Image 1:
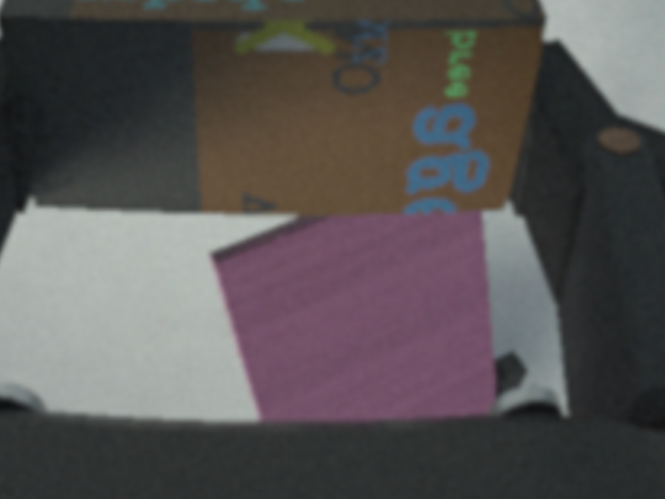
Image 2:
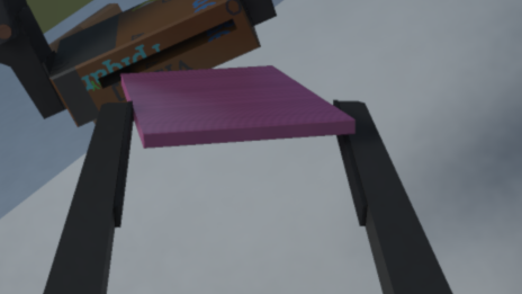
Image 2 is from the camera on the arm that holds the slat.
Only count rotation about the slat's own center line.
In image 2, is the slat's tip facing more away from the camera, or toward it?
Away
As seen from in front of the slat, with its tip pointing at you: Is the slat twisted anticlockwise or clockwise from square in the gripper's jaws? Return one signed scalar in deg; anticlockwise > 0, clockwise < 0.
-2
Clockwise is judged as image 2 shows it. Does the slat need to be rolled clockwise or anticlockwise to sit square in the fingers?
Clockwise
